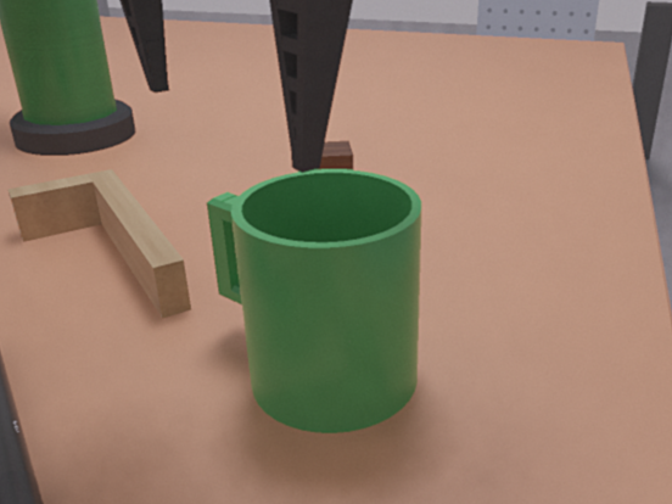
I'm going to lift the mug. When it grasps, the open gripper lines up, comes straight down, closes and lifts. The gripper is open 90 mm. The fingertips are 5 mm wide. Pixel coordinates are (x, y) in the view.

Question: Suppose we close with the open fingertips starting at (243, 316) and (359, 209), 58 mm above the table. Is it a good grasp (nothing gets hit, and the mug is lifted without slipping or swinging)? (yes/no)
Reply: yes
